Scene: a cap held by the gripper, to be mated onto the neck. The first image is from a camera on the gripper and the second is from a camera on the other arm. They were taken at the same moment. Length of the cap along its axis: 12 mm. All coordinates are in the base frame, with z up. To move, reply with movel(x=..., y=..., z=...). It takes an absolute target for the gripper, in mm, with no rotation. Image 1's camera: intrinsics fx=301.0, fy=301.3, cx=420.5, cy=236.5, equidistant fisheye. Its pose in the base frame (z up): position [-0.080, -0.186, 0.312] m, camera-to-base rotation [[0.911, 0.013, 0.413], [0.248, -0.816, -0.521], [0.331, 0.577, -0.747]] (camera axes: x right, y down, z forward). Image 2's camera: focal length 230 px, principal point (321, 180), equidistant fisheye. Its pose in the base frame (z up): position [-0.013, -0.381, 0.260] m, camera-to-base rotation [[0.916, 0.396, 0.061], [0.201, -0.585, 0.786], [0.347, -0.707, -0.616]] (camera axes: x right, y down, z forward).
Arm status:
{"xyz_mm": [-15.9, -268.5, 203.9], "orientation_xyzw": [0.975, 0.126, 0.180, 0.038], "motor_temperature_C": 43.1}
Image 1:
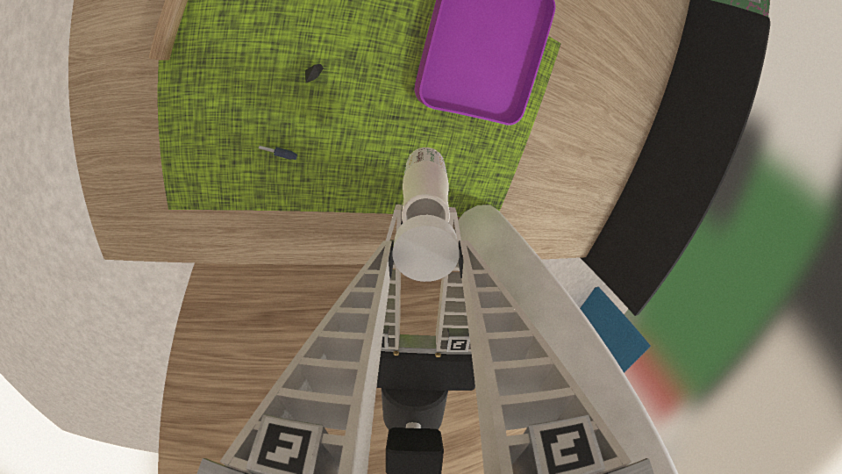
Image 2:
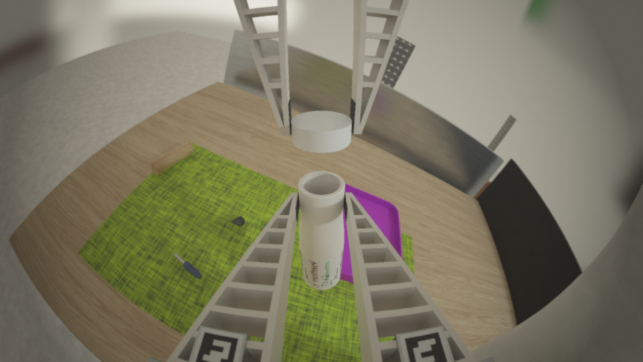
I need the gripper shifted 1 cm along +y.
movel(x=-15.9, y=-258.5, z=203.9)

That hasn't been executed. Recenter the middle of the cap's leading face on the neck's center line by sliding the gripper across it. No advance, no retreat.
movel(x=-15.9, y=-268.5, z=203.9)
